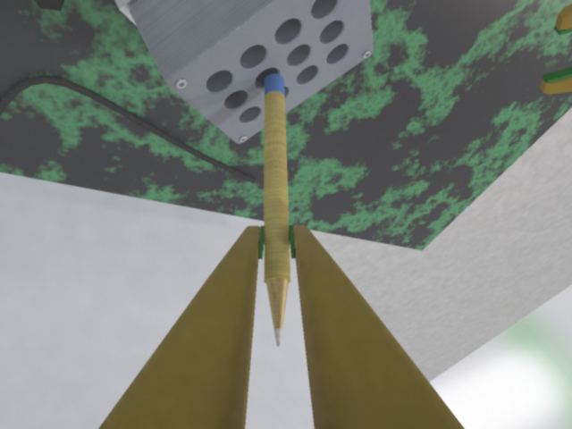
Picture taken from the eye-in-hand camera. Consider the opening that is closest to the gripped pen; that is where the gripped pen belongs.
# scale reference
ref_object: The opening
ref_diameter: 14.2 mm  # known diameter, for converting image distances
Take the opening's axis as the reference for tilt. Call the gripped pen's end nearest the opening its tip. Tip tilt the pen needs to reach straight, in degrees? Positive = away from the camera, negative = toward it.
-17°

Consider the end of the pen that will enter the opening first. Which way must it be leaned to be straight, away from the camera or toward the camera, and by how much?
Toward the camera, 17°

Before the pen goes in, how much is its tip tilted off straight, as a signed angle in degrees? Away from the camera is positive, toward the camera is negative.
+17°

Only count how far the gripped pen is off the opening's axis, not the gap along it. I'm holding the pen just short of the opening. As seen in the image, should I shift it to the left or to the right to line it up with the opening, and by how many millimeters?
To the left, 3 mm

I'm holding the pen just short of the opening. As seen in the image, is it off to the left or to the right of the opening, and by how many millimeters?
To the right, 3 mm

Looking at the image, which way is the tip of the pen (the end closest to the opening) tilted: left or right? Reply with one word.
right

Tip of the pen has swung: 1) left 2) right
2
